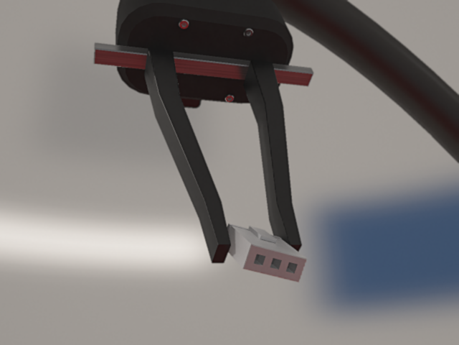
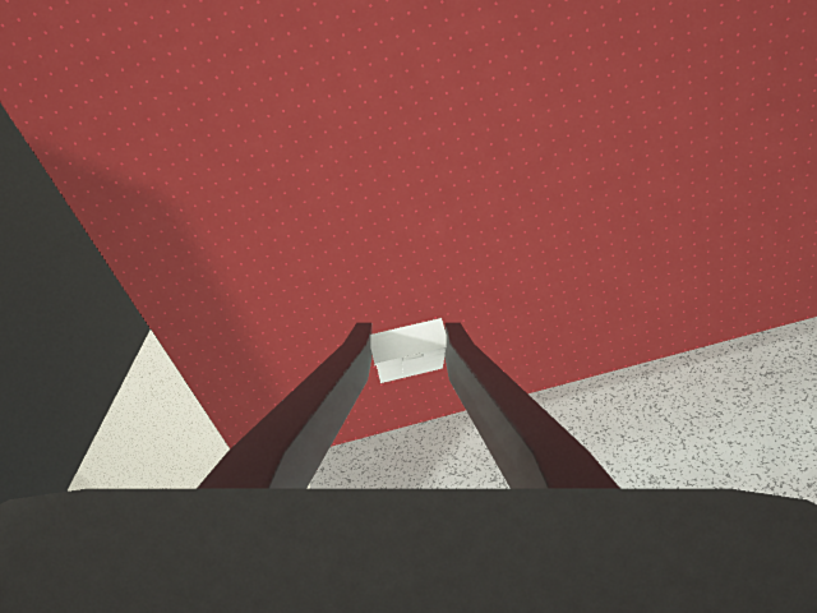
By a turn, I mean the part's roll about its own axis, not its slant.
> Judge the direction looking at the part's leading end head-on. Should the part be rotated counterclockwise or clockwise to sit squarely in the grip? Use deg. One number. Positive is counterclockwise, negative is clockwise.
14
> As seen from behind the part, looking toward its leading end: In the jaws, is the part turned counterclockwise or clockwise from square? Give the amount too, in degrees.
counterclockwise, 14°
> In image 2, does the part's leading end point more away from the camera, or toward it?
away
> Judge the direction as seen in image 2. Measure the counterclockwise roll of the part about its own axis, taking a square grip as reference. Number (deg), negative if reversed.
14
